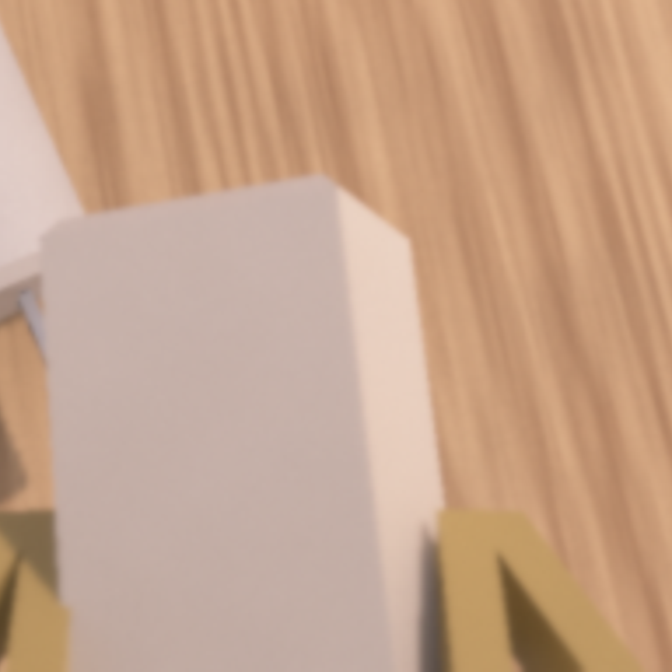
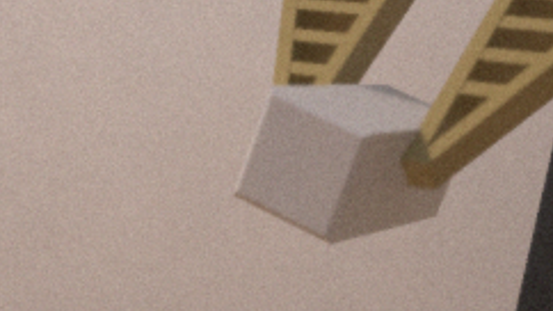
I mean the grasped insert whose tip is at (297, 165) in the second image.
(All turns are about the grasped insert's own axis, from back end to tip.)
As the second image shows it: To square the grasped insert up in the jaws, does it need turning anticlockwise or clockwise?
anticlockwise
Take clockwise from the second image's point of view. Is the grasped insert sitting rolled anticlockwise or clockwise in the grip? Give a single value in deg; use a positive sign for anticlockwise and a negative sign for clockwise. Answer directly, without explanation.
-17
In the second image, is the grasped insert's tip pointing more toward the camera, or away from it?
toward
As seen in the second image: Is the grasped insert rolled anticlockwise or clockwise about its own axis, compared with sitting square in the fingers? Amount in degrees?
17° clockwise
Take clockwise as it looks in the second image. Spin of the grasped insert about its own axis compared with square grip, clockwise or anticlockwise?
clockwise
